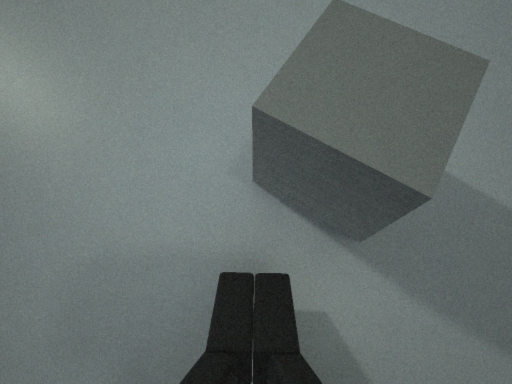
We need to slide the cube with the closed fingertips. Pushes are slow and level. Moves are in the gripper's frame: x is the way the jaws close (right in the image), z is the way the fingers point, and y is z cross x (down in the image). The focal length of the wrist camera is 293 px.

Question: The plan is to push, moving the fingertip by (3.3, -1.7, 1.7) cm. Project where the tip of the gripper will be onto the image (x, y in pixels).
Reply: (356, 213)

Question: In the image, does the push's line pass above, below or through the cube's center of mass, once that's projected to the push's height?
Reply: Below it

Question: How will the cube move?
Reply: It slides, and turns counterclockwise by about 20° (seen from above).

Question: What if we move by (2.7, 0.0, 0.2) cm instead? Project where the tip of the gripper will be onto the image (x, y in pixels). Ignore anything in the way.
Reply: (342, 286)

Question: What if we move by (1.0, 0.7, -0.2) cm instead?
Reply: (287, 312)

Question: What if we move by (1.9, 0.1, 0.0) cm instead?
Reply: (317, 293)
